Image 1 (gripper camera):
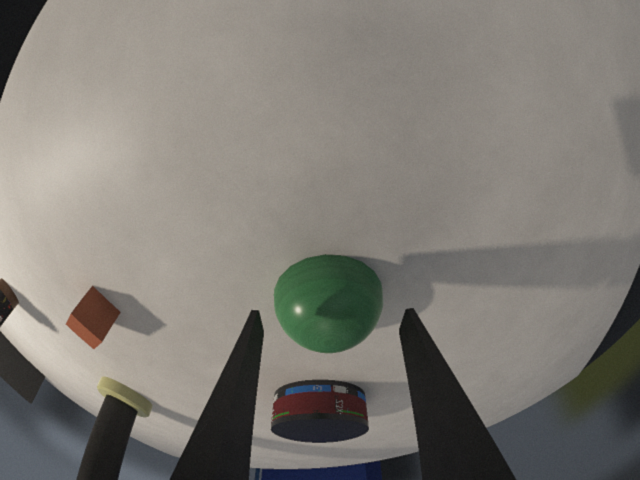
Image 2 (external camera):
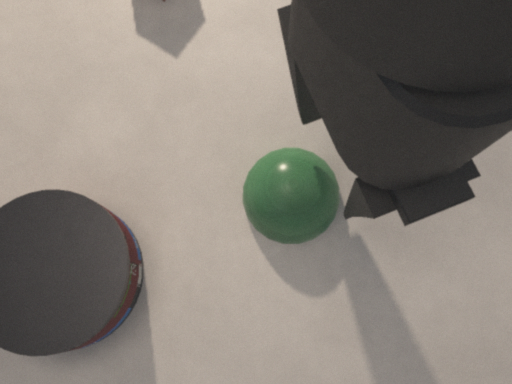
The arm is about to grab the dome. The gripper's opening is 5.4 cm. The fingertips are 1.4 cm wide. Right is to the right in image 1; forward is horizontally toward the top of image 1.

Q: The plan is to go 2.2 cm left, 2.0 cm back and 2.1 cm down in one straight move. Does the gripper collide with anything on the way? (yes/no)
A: yes
